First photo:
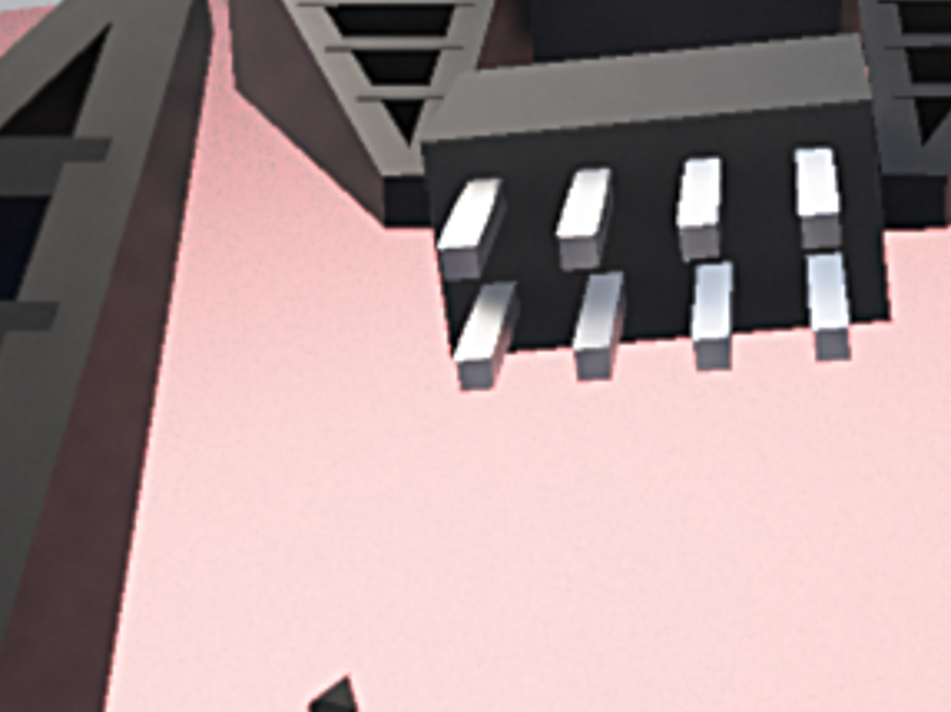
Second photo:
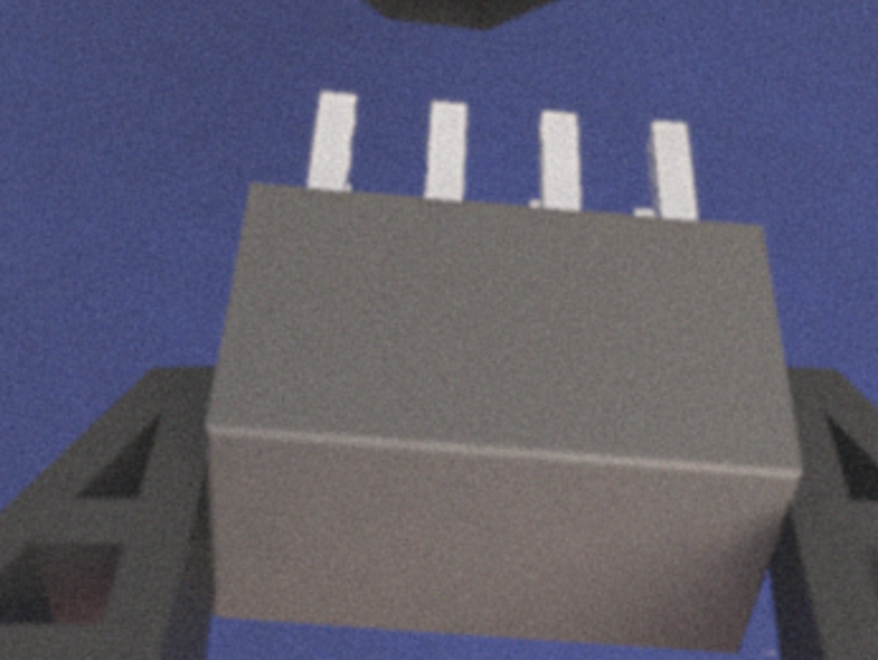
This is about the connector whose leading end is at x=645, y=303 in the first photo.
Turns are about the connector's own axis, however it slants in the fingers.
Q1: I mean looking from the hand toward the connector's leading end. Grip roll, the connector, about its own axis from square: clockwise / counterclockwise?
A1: Clockwise
